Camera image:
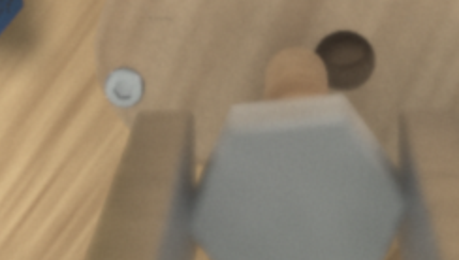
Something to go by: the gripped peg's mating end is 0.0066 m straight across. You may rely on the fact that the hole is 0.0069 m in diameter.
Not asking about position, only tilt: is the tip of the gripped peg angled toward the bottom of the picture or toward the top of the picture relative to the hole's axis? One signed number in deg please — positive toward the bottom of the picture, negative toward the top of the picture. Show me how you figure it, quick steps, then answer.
Tip at [296, 74]
30 mm back along its center line: [297, 159]
If it were straight, that would be at [297, 159]
The difference has a component of 0.0 px toward the bottom of the picture
At about 10.63 px/mm, that's 0.0 / 10.63 = 0.0 mm
Its rear end leans asin(0.0 / 30) = 0° that way
Answer: 0

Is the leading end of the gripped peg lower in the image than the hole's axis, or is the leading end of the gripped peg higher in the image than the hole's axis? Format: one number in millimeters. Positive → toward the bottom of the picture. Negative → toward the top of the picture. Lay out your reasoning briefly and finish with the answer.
Tip at [296, 74], hole at [344, 60]
Gap along the axis ≈ 0.1 mm
Pushed straight in, it lands at [296, 74]
Its miss has a component of 13.4 px toward the bottom of the picture
Scale that way ≈ 8.9 px/mm
Offset = 13.4 / 8.9 = 1.5 mm
Answer: 1.5

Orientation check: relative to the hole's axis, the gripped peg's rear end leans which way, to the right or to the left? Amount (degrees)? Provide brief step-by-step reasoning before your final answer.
Tip at [296, 74]
30 mm back along its center line: [297, 159]
If it were straight, that would be at [297, 159]
The difference has a component of 0.0 px to the left
At about 11.15 px/mm, that's 0.0 / 11.15 = 0.0 mm
Its rear end leans asin(0.0 / 30) = 0° that way
Answer: 0 degrees

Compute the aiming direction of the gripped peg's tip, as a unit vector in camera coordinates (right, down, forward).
[-0.03, -0.28, 0.96]

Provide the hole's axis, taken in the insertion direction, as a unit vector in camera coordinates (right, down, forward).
[-0.03, -0.28, 0.96]
